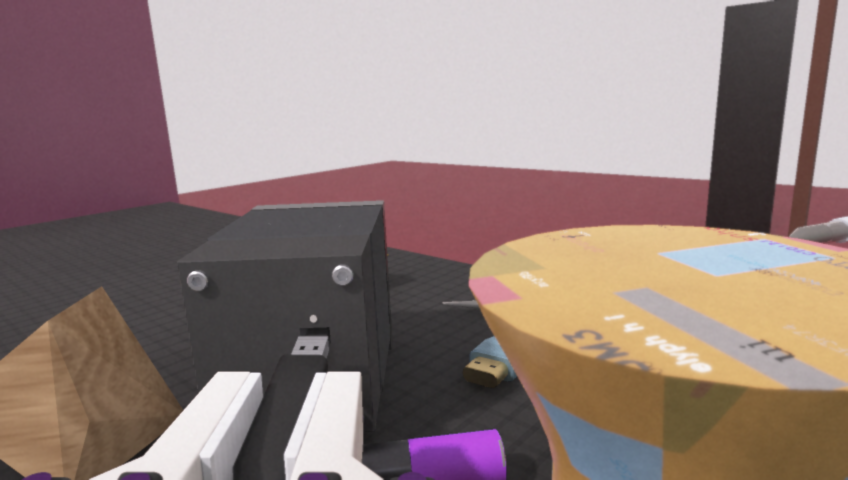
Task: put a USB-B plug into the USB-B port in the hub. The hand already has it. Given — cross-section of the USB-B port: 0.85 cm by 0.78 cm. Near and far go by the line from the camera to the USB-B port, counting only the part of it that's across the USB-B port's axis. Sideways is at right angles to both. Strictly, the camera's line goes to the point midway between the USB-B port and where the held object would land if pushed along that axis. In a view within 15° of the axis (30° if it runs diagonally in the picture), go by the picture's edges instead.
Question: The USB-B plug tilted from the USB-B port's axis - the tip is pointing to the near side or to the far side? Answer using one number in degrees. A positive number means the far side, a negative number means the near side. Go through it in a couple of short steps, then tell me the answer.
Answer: Tip at [314, 347]
30 mm back along its center line: [288, 423]
If it were straight, that would be at [287, 407]
The difference has a component of 15.1 px to the far side
At about 3.97 px/mm, that's 15.1 / 3.97 = 3.8 mm
Its rear end leans asin(3.8 / 30) = 7° that way, so its tip points to the near side
Final answer: -7

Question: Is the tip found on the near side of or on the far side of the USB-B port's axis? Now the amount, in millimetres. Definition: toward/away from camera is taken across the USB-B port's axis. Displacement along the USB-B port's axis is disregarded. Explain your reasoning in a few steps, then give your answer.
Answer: Tip at [314, 347], USB-B port at [315, 340]
Gap along the axis ≈ 5.6 mm
Pushed straight in, it lands at [318, 338]
Its miss has a component of 2.5 px to the near side
Scale that way ≈ 3.22 px/mm
Offset = 2.5 / 3.22 = 0.8 mm
Final answer: near side, 0.8 mm

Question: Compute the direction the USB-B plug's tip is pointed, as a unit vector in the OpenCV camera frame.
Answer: [0.01, -0.38, 0.92]

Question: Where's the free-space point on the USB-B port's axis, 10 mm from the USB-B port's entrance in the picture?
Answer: [308, 356]

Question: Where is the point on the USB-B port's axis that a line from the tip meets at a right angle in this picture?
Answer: [311, 349]
